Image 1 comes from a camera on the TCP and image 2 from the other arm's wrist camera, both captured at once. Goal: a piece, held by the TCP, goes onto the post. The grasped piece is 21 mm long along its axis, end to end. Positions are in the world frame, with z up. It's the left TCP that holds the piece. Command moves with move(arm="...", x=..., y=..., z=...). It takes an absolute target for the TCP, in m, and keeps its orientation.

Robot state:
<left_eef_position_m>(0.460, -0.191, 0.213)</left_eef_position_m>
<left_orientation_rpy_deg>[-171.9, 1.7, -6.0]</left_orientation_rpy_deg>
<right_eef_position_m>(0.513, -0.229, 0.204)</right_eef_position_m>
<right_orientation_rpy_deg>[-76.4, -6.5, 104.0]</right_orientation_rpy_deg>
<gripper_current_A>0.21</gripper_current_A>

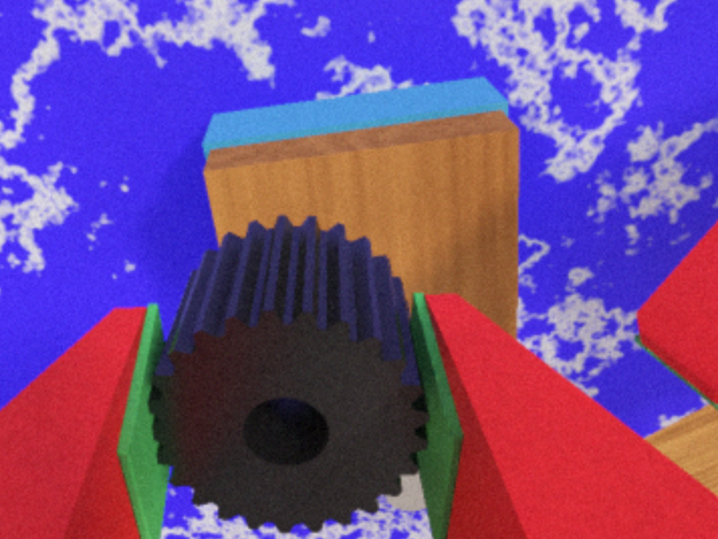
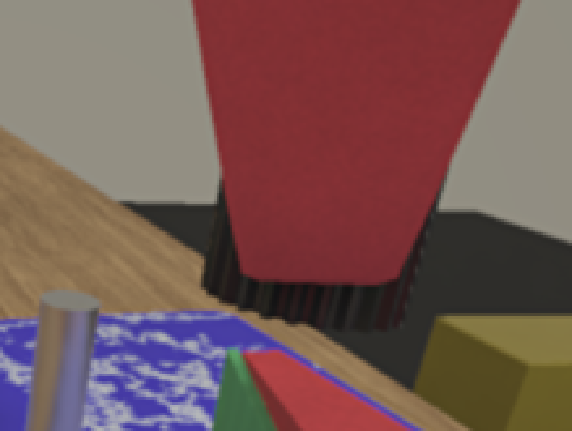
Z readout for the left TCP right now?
0.213

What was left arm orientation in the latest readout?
[-171.9, 1.7, -6.0]
